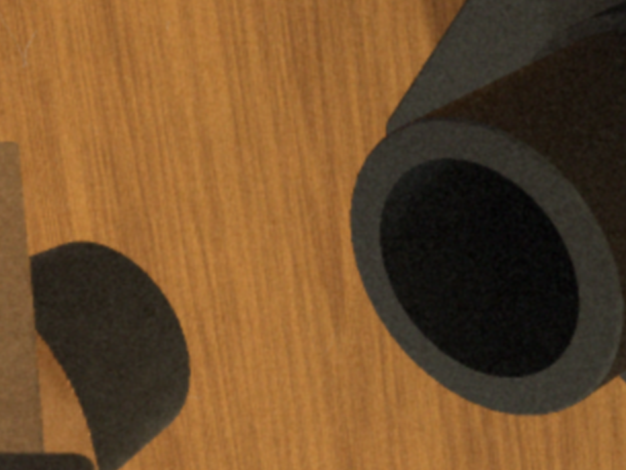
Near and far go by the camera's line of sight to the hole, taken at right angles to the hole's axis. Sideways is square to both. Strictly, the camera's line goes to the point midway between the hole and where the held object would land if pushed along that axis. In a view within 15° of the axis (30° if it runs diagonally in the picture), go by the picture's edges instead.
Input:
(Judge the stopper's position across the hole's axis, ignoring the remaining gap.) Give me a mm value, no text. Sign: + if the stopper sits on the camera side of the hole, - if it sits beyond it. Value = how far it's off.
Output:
-15
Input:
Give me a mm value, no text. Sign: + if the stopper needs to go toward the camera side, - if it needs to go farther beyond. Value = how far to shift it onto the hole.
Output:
15
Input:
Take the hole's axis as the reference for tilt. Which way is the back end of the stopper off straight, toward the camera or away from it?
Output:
Toward the camera, by 8°.
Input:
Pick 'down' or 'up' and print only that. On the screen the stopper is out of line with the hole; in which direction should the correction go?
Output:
down
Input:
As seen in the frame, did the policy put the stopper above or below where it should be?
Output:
Above
